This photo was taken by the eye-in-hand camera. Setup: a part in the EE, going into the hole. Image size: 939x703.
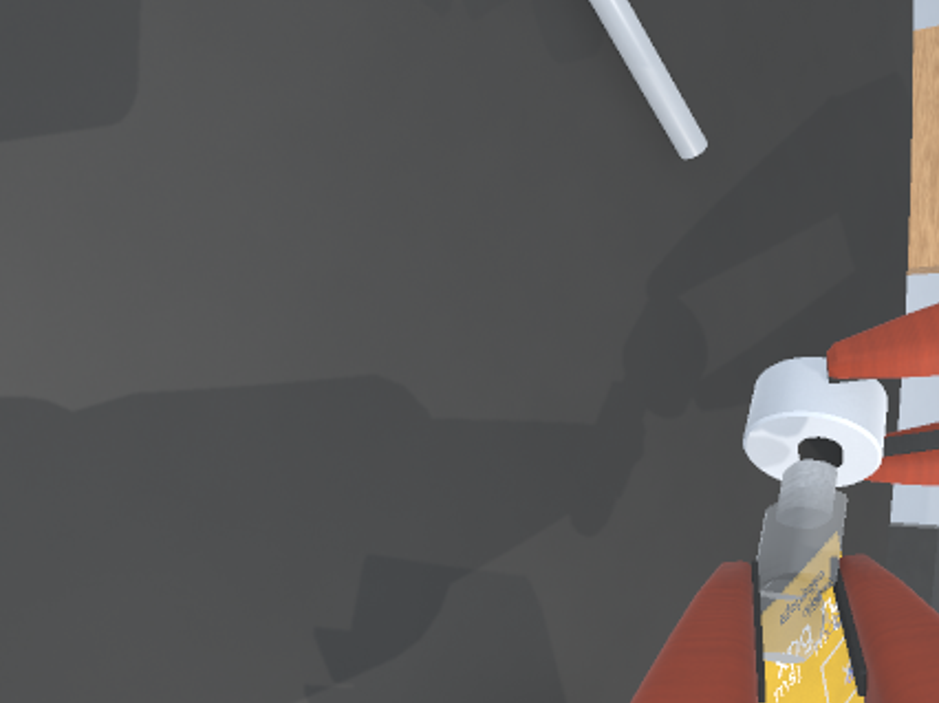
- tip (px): (810,471)
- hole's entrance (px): (820,454)
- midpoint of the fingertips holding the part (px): (794,569)
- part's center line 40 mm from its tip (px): (781,649)
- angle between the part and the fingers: 47°
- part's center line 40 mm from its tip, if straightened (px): (780,641)

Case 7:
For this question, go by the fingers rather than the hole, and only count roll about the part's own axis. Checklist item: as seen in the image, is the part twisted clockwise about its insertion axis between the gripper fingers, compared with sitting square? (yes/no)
Yes

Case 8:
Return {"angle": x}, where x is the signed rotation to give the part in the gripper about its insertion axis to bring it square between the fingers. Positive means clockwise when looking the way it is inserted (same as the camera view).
{"angle": -23}

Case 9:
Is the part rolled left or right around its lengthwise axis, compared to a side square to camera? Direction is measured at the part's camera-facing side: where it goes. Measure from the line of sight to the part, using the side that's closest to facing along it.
right

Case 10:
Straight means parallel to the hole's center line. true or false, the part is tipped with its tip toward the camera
true

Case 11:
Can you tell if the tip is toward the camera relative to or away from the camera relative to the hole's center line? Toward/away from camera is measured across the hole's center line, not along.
toward

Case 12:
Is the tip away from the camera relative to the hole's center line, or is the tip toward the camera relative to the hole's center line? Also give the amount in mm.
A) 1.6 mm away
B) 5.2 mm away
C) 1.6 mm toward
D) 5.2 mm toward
D

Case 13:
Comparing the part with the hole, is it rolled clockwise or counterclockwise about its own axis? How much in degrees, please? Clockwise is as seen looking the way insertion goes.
clockwise, 30°
